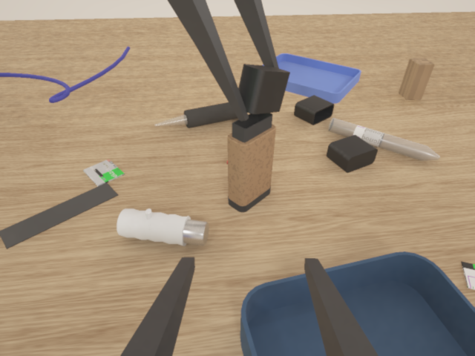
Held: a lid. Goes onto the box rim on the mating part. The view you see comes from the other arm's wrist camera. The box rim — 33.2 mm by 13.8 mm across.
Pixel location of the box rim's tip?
(252, 118)

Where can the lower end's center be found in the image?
(257, 109)

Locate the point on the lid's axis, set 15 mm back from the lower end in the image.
(262, 89)

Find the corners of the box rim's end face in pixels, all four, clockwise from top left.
(230, 123), (260, 108), (273, 114), (244, 130)

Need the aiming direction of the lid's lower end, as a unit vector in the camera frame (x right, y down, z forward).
[-0.21, 0.88, 0.42]

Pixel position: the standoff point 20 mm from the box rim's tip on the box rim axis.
(253, 94)

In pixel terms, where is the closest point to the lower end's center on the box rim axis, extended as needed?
(253, 111)

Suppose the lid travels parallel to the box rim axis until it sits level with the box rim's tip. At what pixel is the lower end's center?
(257, 116)

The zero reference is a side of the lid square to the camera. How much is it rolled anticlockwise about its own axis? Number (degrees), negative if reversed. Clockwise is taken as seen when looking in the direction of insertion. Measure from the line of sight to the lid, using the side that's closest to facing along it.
-33.7

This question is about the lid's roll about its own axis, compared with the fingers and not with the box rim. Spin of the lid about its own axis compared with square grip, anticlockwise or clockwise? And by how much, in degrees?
6.8° clockwise

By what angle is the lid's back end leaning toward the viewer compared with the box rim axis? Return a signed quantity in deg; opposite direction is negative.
-14.5

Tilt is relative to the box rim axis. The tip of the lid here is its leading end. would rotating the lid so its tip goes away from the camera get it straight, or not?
yes

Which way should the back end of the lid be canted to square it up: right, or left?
It should be canted left.
